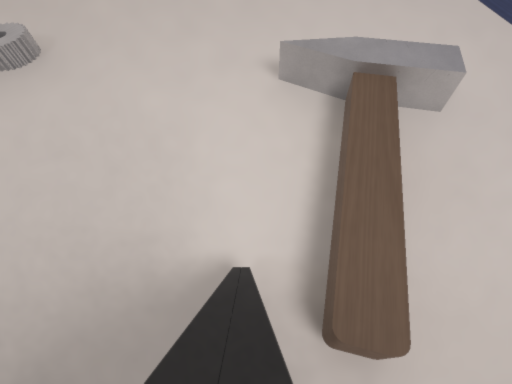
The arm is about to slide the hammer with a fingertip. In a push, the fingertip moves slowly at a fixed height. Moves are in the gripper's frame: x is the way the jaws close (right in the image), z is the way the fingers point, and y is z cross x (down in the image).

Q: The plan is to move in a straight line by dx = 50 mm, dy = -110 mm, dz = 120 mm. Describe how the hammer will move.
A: It slides, and turns clockwise by about 20° (seen from above).
